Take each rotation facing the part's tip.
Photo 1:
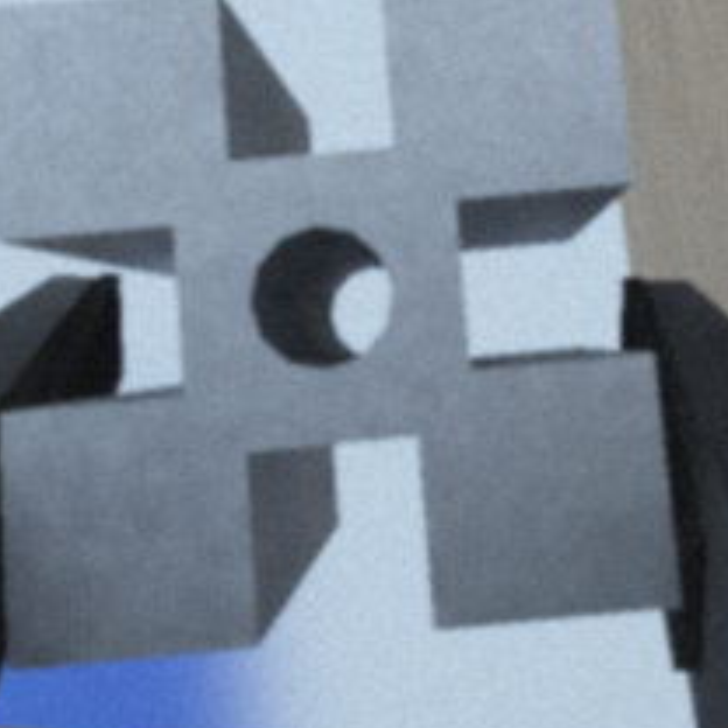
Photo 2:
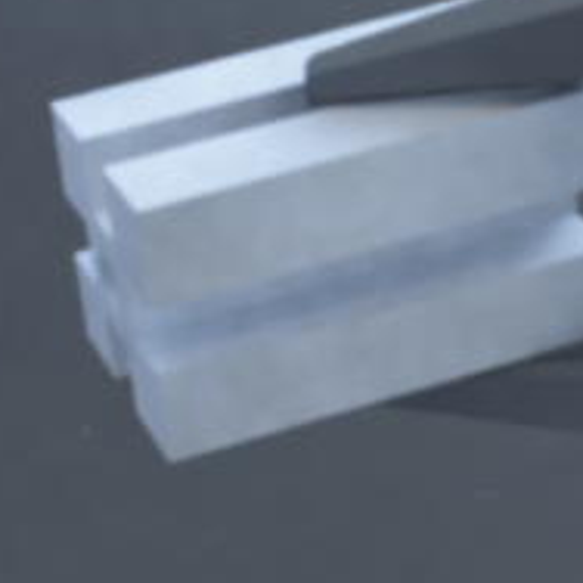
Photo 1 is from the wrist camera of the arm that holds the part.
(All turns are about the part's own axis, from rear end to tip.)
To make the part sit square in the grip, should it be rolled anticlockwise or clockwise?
Anticlockwise
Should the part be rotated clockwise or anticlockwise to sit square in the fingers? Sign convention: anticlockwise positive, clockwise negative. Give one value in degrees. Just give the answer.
6
